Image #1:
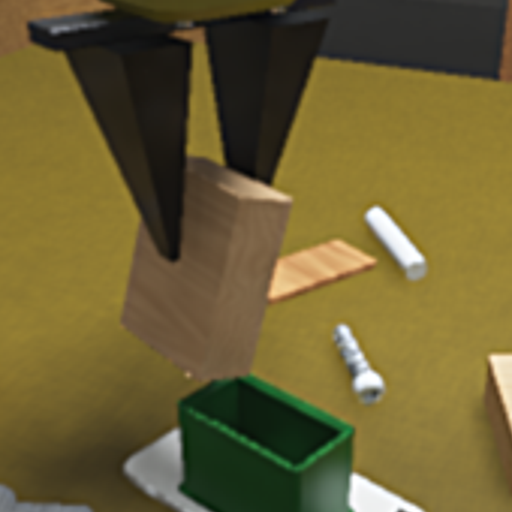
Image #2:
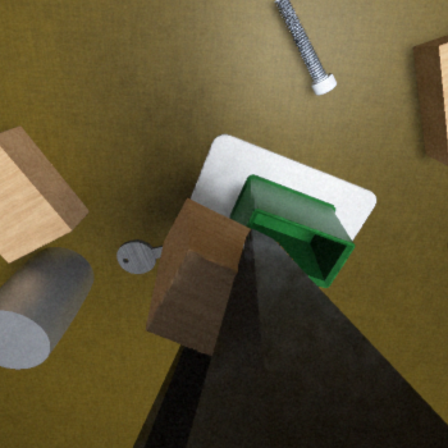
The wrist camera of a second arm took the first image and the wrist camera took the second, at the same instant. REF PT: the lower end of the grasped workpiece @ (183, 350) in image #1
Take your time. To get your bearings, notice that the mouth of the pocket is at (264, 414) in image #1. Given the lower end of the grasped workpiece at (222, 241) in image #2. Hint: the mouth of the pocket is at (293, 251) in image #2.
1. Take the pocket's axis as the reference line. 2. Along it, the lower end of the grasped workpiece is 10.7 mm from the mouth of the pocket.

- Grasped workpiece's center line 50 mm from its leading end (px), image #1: (212, 215)
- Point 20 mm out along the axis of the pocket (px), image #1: (263, 365)
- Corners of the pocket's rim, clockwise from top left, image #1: (187, 401), (237, 372), (344, 427), (296, 462)
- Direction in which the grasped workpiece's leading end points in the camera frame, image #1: [-0.26, 0.90, 0.35]
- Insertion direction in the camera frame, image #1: [-0.03, 0.84, 0.54]
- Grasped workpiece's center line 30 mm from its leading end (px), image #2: (232, 269)
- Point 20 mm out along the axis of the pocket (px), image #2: (301, 278)
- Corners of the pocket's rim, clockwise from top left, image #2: (258, 215), (348, 247), (325, 283), (238, 254)
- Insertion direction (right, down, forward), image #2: [-0.01, -0.36, 0.93]
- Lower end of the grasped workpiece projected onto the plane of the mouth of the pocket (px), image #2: (223, 229)
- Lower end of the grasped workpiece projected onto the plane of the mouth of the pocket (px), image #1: (184, 375)
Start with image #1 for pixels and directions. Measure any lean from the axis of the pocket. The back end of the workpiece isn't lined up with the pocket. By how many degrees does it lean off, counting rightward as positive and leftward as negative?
+15°
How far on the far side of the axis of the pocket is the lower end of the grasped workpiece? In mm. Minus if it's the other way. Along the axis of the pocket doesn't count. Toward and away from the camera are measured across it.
26.6
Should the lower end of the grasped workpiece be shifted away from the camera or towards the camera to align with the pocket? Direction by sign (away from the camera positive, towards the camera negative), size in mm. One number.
-26.6
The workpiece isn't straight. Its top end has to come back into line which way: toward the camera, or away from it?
toward
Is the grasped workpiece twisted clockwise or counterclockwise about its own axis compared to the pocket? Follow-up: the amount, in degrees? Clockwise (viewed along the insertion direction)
Clockwise, 8 deg
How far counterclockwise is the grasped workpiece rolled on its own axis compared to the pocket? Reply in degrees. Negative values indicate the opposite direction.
-8
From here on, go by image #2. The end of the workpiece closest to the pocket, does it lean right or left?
It leans left.
